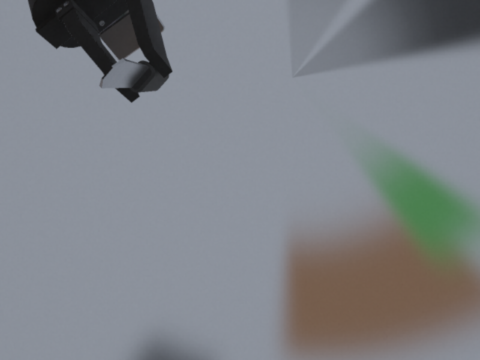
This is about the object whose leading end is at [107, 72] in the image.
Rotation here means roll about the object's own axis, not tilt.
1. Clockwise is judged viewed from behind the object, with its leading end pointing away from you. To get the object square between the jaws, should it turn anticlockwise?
yes
